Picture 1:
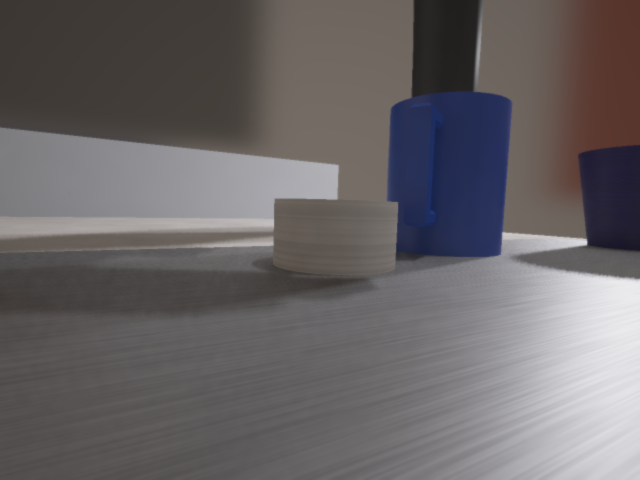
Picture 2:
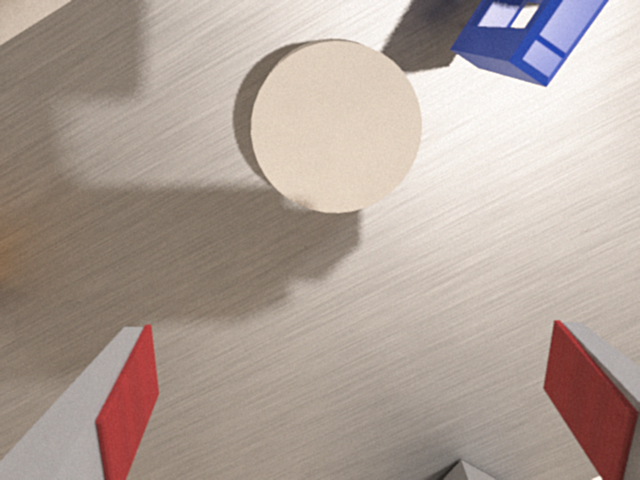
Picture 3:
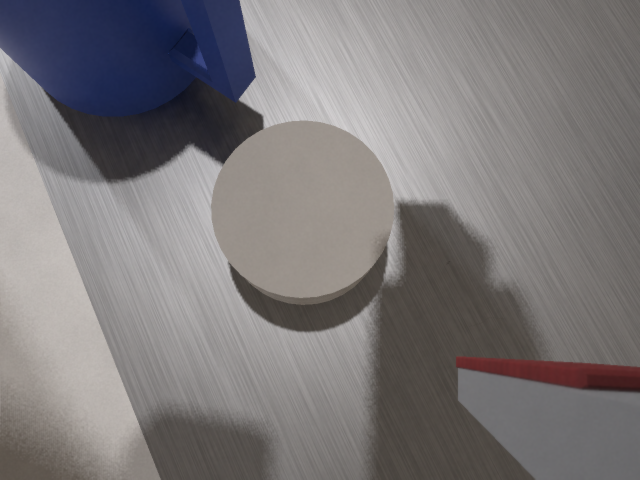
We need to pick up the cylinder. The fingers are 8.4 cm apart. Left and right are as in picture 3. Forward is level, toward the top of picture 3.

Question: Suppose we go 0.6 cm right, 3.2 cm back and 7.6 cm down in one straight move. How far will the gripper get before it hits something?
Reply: All the way
